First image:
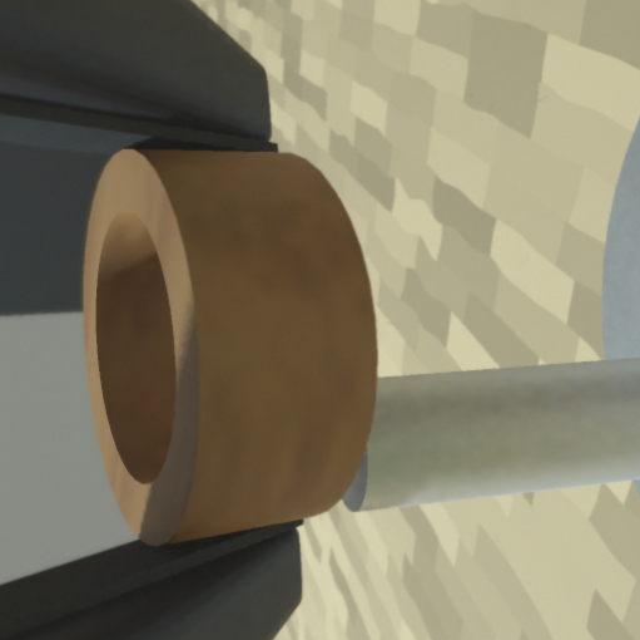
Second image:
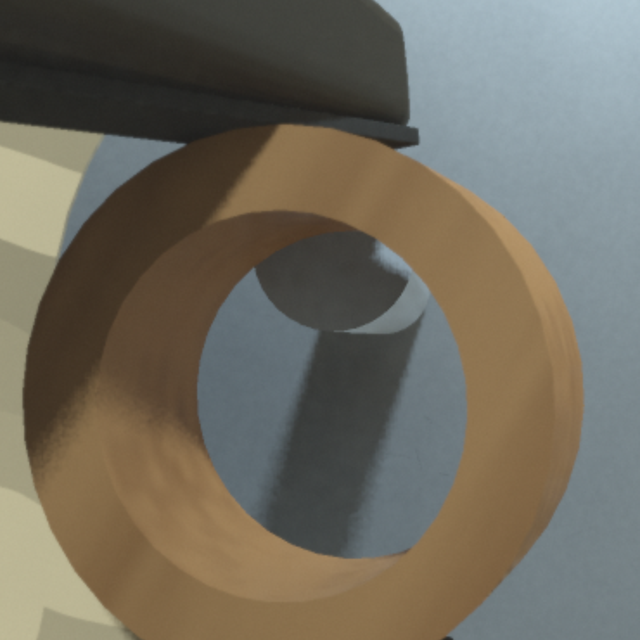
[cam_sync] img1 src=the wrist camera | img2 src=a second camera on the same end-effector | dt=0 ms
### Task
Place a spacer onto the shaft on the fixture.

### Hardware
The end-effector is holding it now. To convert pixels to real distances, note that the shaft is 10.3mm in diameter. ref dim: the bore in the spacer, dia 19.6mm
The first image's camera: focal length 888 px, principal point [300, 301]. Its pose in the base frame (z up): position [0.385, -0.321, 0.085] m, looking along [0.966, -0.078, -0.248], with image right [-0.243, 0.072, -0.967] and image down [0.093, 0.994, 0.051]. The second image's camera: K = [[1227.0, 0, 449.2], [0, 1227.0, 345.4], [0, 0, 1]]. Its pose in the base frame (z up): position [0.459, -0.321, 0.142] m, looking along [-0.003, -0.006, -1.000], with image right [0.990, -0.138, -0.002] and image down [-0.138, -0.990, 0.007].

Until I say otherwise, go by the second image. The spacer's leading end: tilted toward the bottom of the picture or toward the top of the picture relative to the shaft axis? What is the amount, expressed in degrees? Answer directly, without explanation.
Up, 0.1°
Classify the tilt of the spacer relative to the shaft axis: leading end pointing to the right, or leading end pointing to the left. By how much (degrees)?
Right, 12.6°
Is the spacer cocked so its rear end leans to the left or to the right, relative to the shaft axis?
Left
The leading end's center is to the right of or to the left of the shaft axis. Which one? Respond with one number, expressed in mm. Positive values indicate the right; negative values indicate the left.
1.4
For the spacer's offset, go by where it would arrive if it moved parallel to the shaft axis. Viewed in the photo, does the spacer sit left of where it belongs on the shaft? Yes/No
No
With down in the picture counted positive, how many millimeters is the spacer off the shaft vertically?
8.9 mm
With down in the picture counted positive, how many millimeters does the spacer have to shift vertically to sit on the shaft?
-8.9 mm
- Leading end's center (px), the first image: [284, 334]
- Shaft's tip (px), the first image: [346, 445]
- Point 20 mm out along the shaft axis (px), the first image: [84, 470]
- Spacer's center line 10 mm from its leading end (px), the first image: [161, 344]
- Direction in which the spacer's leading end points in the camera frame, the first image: [0.89, -0.06, 0.45]
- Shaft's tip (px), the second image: [333, 250]
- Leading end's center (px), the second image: [349, 394]
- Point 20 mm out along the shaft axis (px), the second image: [292, 219]
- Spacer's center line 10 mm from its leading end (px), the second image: [291, 403]
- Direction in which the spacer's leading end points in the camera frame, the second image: [0.22, -0.01, 0.98]
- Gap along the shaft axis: 4.3 mm
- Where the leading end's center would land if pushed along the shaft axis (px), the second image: [355, 391]
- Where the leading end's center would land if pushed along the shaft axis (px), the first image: [337, 330]
